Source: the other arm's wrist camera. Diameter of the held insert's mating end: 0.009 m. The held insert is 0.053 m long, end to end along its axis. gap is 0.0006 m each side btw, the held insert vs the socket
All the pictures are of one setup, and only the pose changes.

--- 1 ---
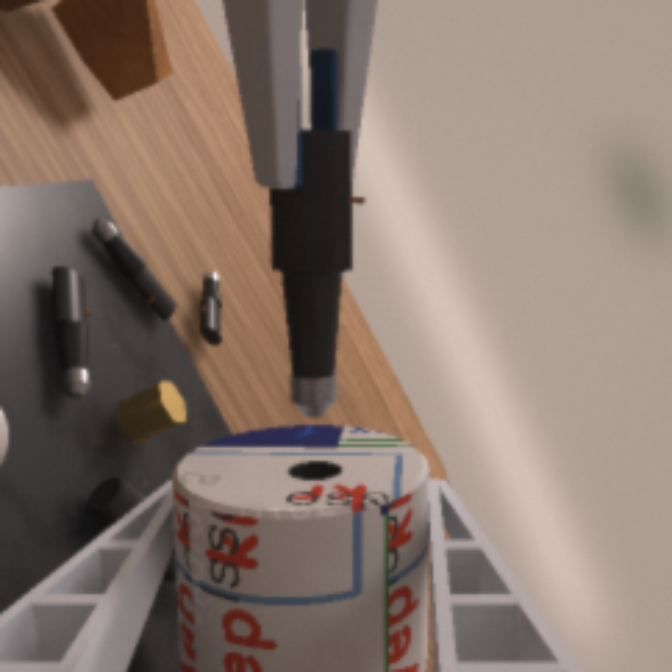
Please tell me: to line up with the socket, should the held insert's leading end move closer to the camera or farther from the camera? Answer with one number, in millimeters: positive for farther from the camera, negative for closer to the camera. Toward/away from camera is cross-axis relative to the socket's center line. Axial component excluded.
0.0
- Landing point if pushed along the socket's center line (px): (315, 470)
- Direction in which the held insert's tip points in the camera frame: [0.00, 0.99, 0.17]

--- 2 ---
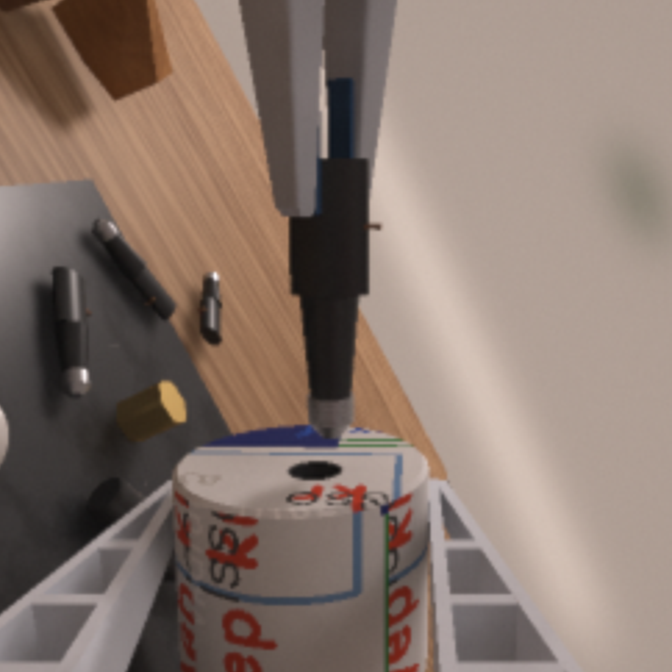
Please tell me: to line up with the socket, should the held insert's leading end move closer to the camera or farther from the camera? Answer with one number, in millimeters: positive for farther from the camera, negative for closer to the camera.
-2.0
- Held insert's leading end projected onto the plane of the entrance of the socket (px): (331, 466)
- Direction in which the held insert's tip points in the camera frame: [0.00, 0.99, 0.17]

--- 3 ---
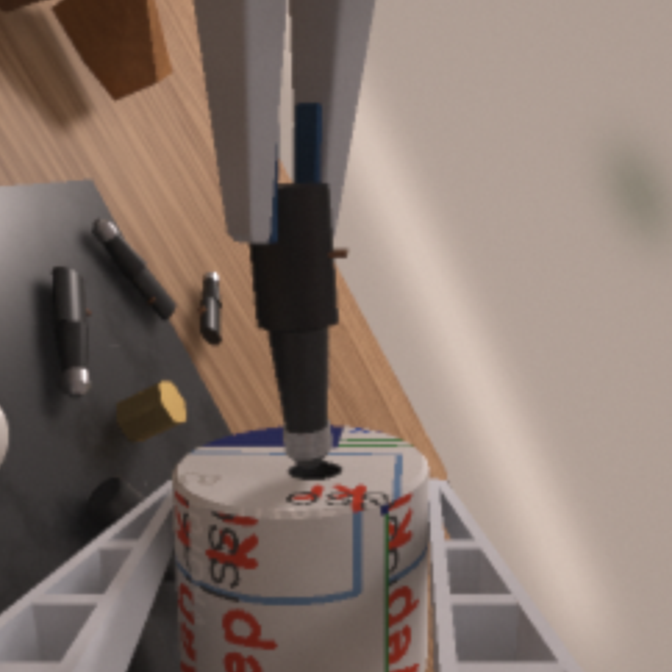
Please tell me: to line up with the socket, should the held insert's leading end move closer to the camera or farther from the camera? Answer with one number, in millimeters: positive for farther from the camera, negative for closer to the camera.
1.2
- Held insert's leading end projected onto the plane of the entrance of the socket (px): (309, 472)
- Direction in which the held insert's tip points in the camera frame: [0.05, 0.96, 0.26]

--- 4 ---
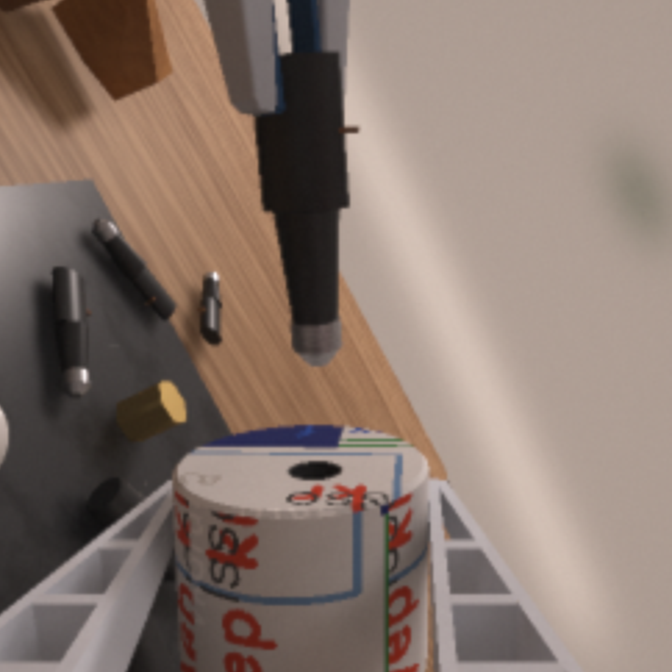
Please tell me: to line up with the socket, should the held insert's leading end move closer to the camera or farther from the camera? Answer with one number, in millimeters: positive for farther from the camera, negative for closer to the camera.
7.0
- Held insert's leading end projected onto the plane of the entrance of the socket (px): (320, 483)
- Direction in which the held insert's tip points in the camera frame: [0.05, 0.96, 0.27]

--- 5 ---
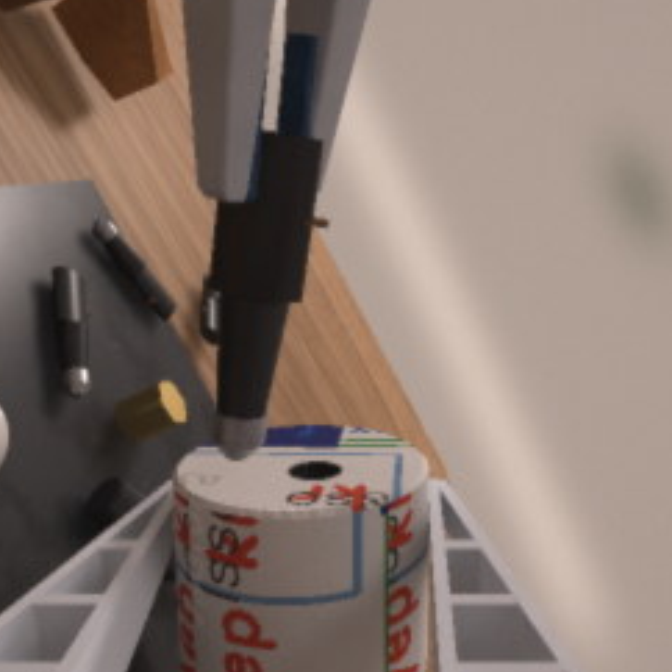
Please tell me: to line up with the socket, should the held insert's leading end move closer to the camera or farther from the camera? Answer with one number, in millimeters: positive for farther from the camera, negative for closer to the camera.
18.6
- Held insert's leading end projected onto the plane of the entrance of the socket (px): (237, 514)
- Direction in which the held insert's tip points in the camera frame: [-0.16, 0.96, 0.23]

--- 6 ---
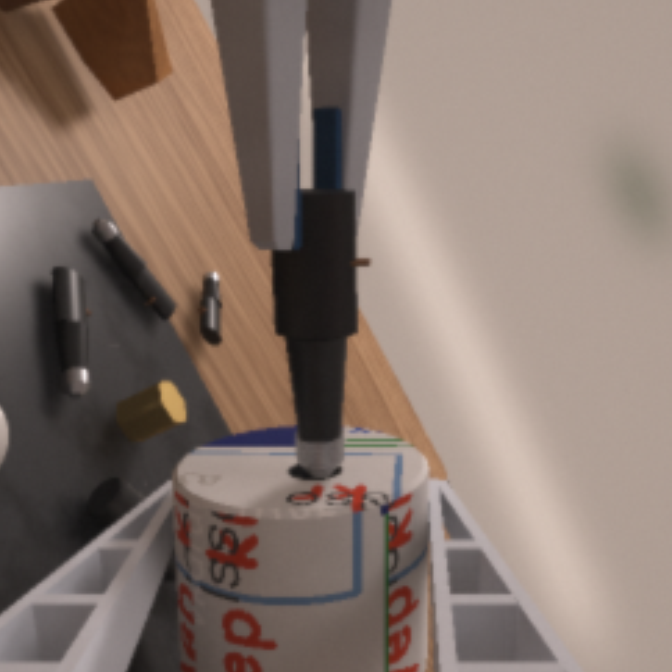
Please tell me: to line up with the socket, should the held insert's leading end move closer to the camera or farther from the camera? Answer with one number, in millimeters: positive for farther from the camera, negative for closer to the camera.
3.7
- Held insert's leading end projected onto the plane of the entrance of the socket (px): (321, 477)
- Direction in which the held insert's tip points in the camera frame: [0.00, 0.96, 0.27]

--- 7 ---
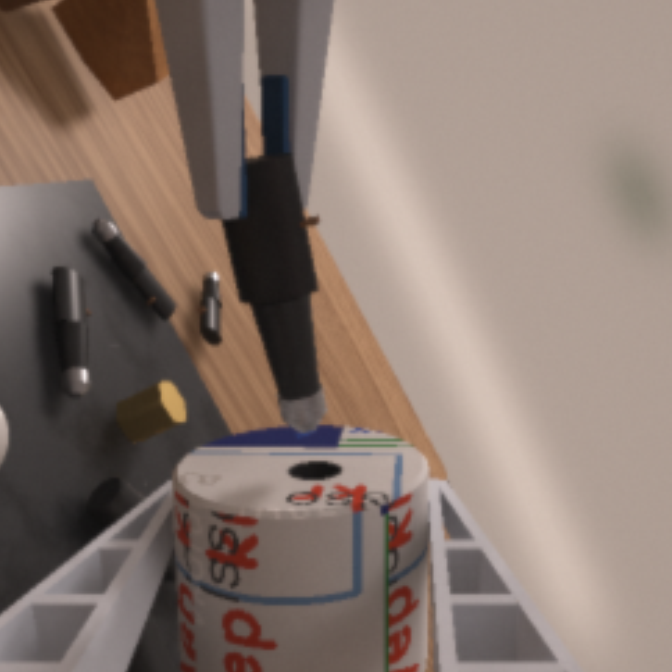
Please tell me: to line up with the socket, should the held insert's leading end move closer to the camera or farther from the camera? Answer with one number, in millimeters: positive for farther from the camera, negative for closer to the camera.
-4.4
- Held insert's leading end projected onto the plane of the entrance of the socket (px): (308, 462)
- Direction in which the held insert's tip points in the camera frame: [0.15, 0.93, 0.33]

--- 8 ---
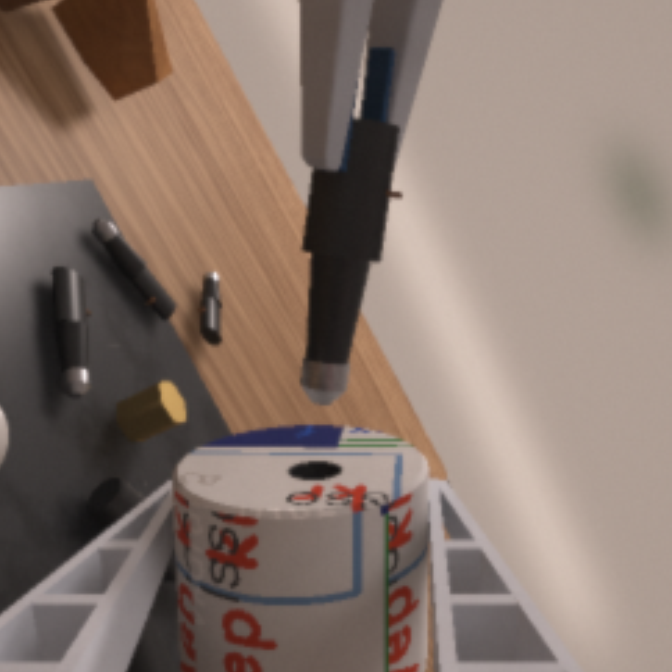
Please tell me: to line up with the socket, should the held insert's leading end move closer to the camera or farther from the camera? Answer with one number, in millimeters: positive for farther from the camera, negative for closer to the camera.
0.9
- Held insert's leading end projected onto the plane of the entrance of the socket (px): (322, 472)
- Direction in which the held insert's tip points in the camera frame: [-0.14, 0.99, 0.08]
